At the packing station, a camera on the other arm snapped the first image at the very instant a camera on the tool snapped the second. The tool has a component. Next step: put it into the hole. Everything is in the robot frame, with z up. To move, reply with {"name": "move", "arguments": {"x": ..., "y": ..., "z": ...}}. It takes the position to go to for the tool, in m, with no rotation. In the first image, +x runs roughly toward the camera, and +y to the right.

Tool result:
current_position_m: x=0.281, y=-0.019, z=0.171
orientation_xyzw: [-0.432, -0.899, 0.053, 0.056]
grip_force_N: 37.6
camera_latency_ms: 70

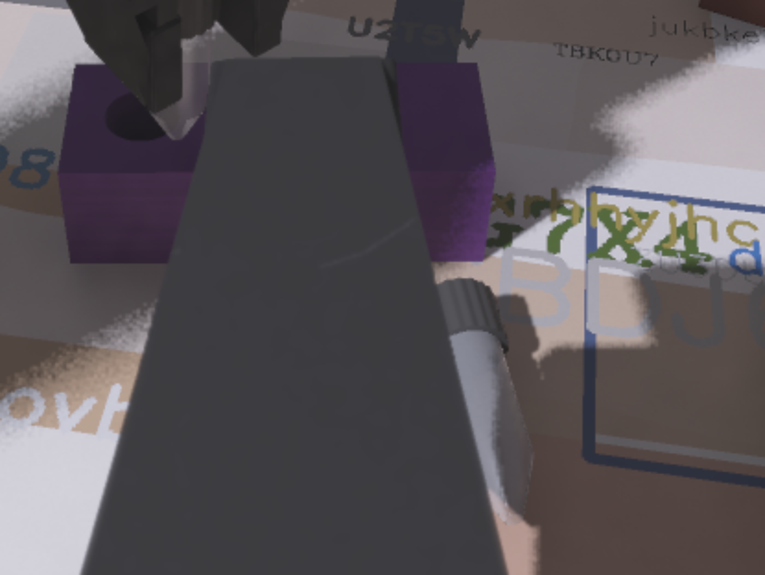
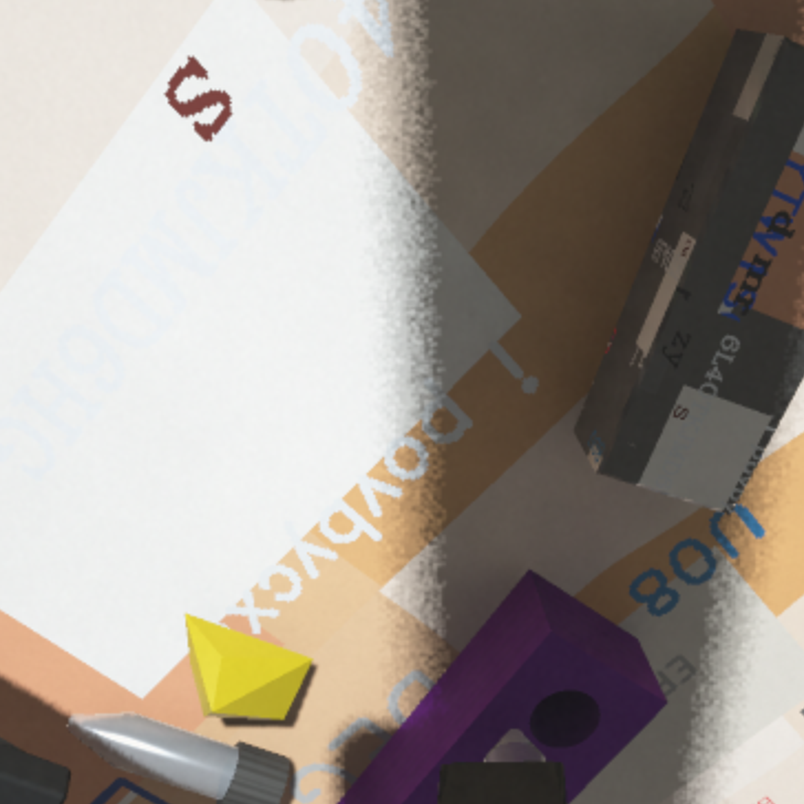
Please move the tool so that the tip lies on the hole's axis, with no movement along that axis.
{"name": "move", "arguments": {"x": 0.274, "y": -0.025, "z": 0.171}}
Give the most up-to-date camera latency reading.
70 ms
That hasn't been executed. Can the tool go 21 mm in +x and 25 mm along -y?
{"name": "move", "arguments": {"x": 0.302, "y": -0.044, "z": 0.171}}
